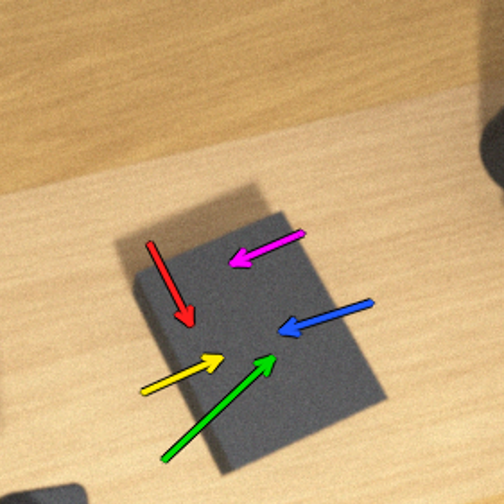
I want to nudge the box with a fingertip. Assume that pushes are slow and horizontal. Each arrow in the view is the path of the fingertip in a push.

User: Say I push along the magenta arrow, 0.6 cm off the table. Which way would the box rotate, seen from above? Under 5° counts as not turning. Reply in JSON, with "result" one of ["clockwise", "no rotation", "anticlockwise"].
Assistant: {"result": "anticlockwise"}
